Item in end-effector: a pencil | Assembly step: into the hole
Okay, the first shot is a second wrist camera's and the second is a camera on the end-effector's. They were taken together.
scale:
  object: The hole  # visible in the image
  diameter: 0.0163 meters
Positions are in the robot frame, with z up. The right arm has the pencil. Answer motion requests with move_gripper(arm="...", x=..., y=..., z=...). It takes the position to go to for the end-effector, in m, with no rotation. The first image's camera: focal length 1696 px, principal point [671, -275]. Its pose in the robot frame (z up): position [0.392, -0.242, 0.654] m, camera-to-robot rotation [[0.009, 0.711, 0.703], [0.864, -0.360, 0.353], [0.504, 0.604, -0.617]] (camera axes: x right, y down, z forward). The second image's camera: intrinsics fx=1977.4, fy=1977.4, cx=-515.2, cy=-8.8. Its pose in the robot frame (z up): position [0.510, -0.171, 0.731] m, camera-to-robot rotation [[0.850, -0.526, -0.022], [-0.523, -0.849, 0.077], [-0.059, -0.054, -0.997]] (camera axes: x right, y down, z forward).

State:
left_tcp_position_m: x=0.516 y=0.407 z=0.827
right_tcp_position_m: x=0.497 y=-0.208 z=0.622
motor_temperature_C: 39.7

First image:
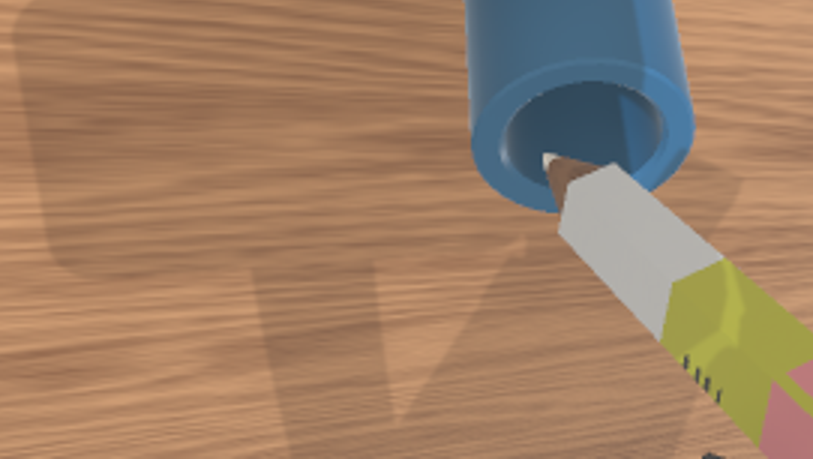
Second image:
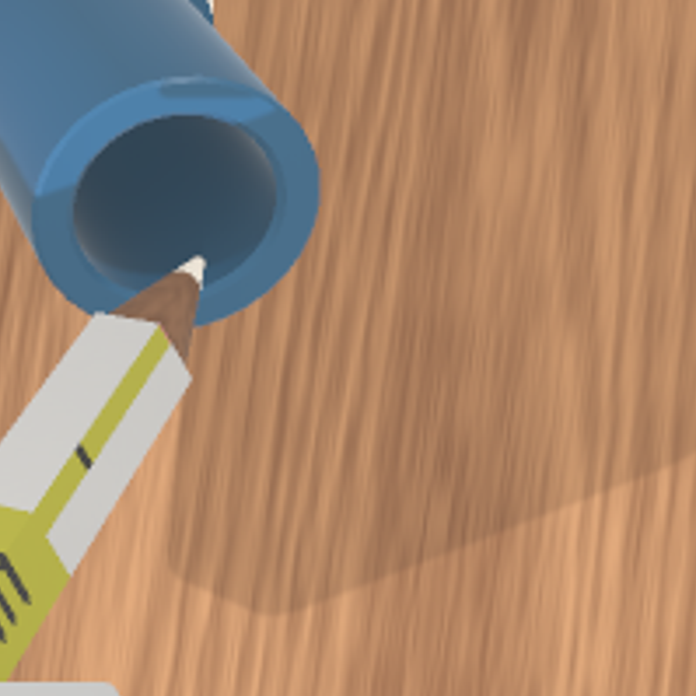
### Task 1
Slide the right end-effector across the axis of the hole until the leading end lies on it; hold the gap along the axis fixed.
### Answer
move_gripper(arm="right", x=0.498, y=-0.204, z=0.624)

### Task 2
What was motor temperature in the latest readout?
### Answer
39.7 C

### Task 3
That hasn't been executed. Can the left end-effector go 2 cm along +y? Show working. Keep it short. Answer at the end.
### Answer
Now at x=0.516 y=0.407 z=0.827
Move by x=0.000 y=0.020 z=0.000
x: 0.516 + 0.000 = 0.516
y: 0.407 + 0.020 = 0.427
z: 0.827 + 0.000 = 0.827
So: move_gripper(arm="left", x=0.516, y=0.427, z=0.827)
